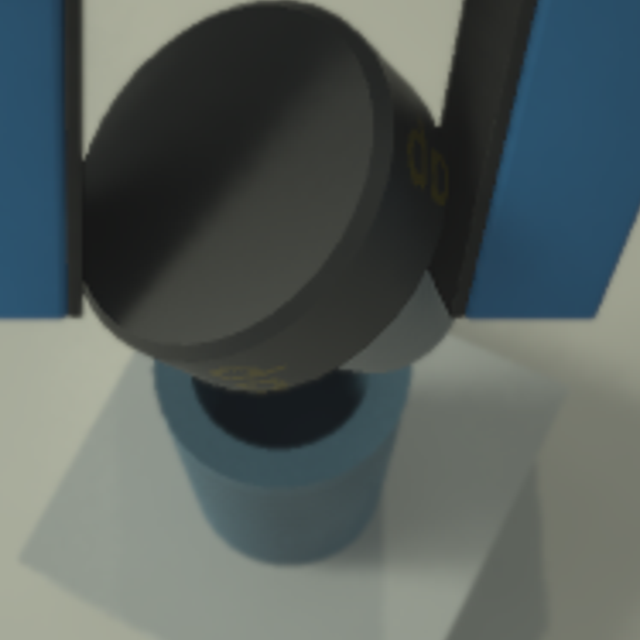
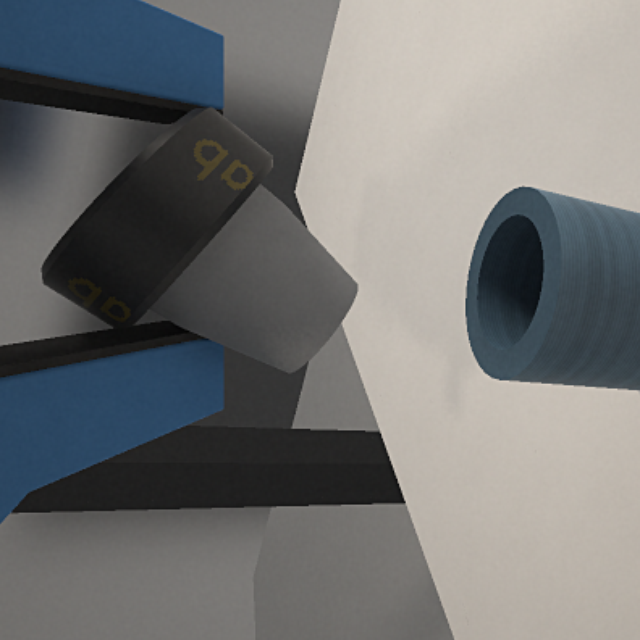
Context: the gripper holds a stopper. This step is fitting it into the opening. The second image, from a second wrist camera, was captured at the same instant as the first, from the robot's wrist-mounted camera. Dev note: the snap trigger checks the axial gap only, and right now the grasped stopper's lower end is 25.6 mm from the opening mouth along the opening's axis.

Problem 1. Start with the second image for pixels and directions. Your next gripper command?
Swing the stopper's rear end 29° toward the bottom of the picture, pivoting on its leading end. Move the stopper 10 mm toward the top of the picture and 4 mm toward the viewer. Then push it straight in.
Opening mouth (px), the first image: (279, 363)
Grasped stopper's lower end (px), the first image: (386, 295)
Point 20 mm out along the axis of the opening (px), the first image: (275, 295)
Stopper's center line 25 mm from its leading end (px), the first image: (241, 196)
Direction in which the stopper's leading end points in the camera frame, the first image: [0.63, 0.19, 0.75]
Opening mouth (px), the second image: (507, 280)
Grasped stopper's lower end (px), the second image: (322, 326)
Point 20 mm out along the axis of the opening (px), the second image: (380, 261)
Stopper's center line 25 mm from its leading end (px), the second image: (159, 210)
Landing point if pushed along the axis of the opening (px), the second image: (488, 343)
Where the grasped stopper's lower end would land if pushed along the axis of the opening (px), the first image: (371, 383)
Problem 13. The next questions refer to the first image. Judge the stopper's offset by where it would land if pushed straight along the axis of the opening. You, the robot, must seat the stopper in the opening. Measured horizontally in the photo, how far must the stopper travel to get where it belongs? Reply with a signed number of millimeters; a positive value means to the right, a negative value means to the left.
-10 mm
